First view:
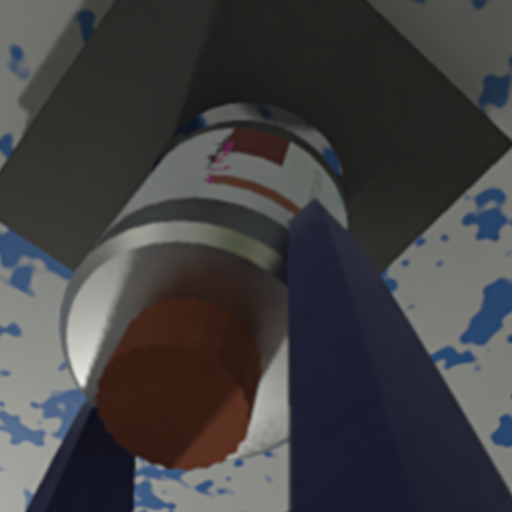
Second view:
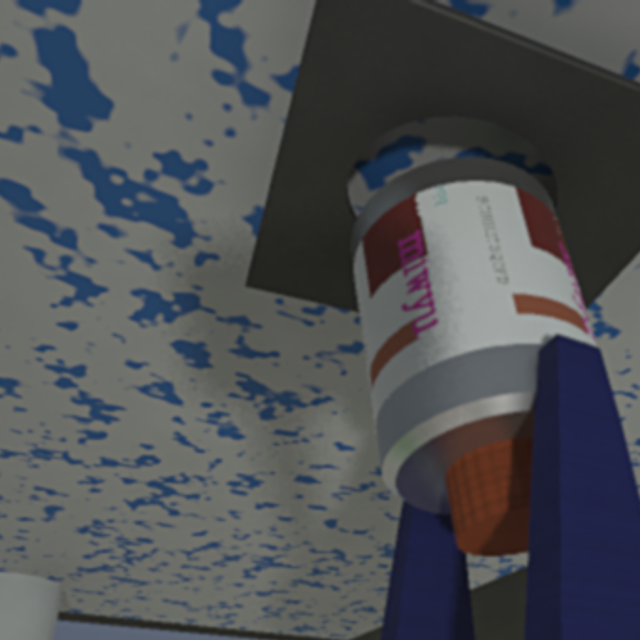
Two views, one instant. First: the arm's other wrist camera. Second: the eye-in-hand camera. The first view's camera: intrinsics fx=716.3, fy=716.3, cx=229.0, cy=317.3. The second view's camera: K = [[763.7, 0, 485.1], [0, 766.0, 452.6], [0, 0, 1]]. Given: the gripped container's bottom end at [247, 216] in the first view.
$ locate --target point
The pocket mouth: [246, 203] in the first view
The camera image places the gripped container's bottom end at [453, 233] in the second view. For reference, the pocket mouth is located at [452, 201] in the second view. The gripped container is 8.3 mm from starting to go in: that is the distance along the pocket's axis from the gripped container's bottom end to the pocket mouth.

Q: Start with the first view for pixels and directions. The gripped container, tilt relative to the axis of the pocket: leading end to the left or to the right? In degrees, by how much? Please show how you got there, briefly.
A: Leading end at [247, 216]
50 mm back along its center line: [197, 344]
If it were straight, that would be at [254, 346]
The difference has a component of 56.6 px to the left
At about 6.62 px/mm, that's 56.6 / 6.62 = 8.5 mm
Its rear end leans asin(8.5 / 50) = 10° that way, so its leading end points to the right
Answer: 10° right
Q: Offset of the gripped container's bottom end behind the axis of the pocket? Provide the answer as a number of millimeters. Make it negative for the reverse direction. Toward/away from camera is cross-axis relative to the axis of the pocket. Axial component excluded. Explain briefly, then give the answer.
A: The first view: leading end at [247, 216], pocket at [246, 203]
The second view: leading end at [453, 233], pocket at [452, 201]
Let g be the gap along the axis, d the offset away from the first view's camera, and s the offset to the right in the first view
s ≈ 0.0 mm
In the first view it looks 2.9 mm out along the axis: 0.37 g + 0.93 d = 2.9
In the second view it looks 6.2 mm out along the axis: 0.73 g - 0.63 d + 0.25 s = 6.2
Solving: g = 8.3 mm, d = -0.2 mm
Answer: -0.2
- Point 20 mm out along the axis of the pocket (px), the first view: [248, 241]
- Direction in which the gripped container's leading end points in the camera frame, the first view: [0.17, -0.50, 0.85]
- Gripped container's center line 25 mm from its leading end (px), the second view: [474, 331]
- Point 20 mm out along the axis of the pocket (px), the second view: [453, 280]
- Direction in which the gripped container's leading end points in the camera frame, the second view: [-0.18, -0.87, 0.45]
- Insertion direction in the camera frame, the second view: [-0.02, -0.91, 0.42]
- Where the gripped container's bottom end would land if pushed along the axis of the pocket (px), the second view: [453, 202]
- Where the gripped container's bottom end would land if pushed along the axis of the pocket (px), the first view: [246, 202]
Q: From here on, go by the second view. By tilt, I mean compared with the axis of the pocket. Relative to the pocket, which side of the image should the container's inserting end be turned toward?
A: Right
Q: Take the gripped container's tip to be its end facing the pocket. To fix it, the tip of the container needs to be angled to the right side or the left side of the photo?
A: It needs to be angled to the right side.
